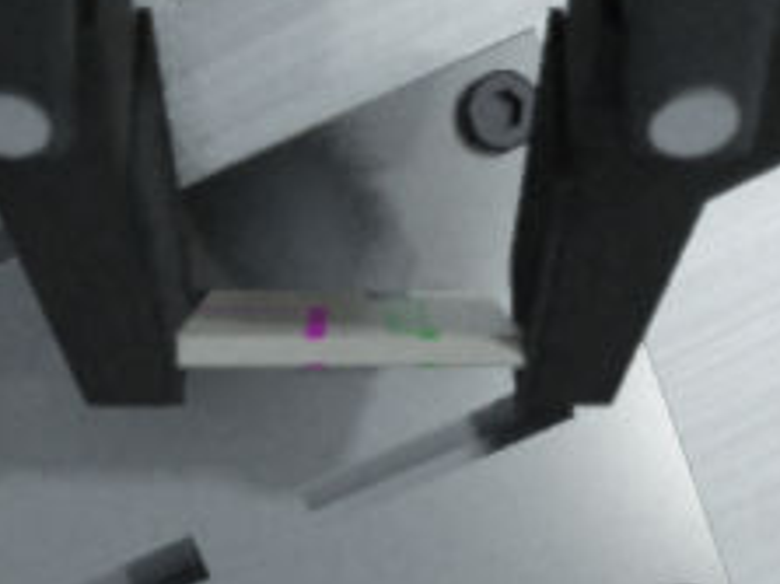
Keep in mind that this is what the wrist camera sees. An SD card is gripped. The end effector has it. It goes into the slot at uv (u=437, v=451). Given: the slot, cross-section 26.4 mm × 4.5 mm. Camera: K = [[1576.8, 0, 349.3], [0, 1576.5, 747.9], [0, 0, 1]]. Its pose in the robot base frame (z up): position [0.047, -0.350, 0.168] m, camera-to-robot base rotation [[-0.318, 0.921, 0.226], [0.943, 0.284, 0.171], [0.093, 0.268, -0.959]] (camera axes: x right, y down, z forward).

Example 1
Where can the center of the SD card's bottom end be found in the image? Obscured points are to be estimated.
(349, 301)
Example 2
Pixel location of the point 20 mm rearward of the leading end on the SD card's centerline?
(349, 330)
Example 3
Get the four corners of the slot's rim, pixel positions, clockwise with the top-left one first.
(298, 487), (559, 371), (576, 416), (317, 531)
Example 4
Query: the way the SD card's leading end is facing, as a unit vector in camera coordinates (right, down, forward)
[0.00, -0.37, 0.93]
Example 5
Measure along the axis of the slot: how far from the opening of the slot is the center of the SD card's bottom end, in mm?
Unclear when looking along the axis: about 1 to 17 mm. A side view would settle it.
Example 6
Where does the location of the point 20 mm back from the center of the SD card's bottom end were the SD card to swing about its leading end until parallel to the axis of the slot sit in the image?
(374, 300)
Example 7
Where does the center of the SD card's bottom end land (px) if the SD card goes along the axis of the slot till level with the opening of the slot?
(345, 301)
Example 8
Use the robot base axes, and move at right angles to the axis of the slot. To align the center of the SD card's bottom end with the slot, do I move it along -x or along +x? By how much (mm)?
+x, 10 mm
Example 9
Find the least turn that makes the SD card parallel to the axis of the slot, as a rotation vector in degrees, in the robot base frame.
[-3, -8, 0]
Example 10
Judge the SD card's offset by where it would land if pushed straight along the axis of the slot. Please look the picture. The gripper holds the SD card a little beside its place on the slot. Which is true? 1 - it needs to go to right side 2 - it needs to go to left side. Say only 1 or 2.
1
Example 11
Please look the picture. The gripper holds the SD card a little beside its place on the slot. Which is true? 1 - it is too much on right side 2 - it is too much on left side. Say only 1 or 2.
2
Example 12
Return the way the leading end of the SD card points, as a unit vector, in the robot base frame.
[-0.13, 0.05, -0.99]
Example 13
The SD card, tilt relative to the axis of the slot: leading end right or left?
Right
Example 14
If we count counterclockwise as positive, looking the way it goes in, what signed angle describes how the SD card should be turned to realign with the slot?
23°
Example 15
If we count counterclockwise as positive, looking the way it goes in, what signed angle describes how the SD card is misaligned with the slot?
-23°
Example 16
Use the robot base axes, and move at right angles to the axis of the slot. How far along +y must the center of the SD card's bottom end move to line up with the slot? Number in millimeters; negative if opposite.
12
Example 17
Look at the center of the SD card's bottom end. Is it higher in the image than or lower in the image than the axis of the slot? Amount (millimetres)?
Higher, 13 mm
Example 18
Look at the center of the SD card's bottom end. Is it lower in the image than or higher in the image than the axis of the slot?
Higher
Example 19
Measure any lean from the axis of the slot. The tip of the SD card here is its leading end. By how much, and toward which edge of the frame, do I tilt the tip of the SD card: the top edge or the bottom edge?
6° toward the bottom edge
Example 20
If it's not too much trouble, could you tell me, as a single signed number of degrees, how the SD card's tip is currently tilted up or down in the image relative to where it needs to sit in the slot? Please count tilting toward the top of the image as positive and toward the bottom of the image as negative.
+6°
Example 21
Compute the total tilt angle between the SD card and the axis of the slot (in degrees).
8 degrees
